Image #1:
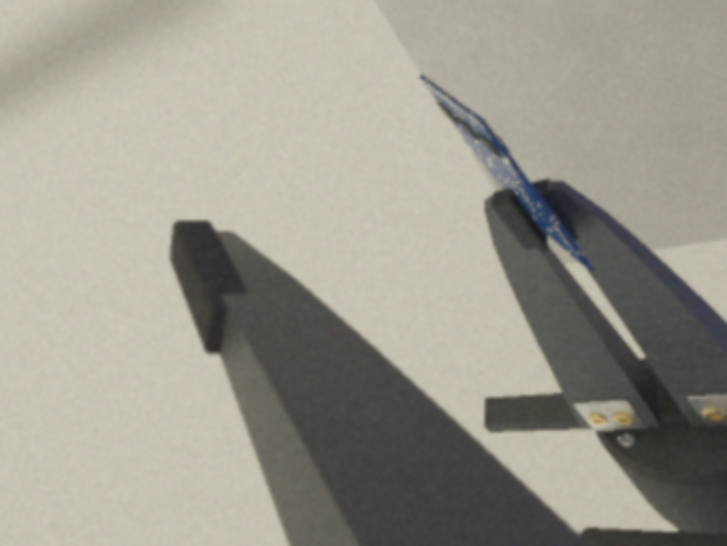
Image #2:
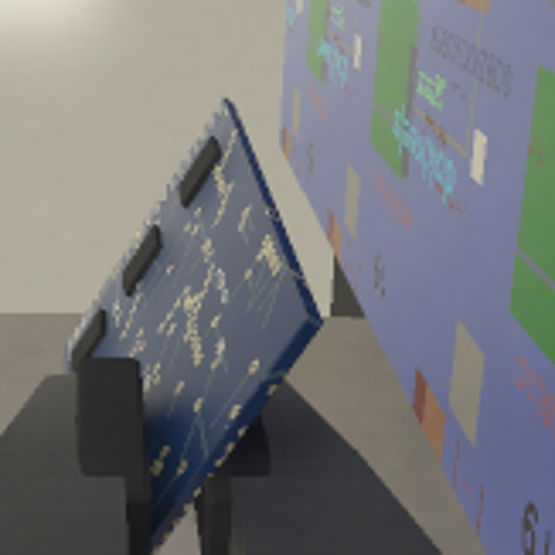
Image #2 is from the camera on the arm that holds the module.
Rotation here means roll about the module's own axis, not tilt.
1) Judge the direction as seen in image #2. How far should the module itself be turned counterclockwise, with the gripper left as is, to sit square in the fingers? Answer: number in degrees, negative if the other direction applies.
+30

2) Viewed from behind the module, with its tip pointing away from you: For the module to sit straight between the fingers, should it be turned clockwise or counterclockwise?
Counterclockwise

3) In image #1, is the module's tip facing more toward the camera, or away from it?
Toward

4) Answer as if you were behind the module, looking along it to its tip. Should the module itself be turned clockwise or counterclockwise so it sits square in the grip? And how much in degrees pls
Counterclockwise, 30°

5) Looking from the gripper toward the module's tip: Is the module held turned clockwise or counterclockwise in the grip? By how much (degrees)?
Clockwise, 30°
